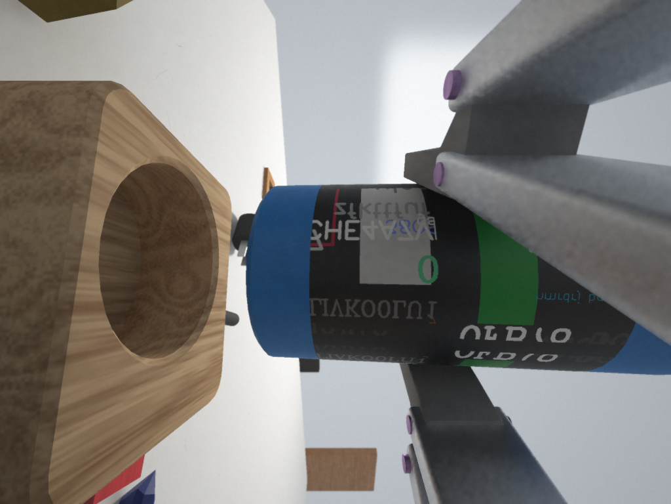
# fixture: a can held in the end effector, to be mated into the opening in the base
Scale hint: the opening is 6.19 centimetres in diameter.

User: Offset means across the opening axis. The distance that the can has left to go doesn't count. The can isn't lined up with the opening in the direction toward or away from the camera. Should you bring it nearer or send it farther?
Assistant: Nearer
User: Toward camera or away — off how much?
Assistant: 1 mm away from the camera.
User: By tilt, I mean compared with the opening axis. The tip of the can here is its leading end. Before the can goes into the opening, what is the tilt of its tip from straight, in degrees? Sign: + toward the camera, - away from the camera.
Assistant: -6°
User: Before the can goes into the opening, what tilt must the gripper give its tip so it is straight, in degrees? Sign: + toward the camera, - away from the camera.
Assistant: +6°
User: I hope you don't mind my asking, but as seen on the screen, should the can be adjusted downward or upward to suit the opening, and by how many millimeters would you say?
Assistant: Upward, 3 mm
